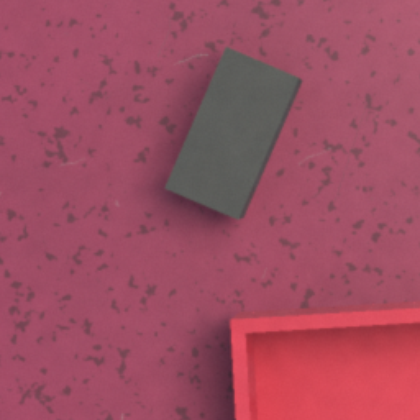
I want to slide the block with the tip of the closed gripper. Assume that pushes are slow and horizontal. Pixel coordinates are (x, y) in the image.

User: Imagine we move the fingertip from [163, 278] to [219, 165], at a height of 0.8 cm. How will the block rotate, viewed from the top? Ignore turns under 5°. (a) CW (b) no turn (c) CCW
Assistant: b
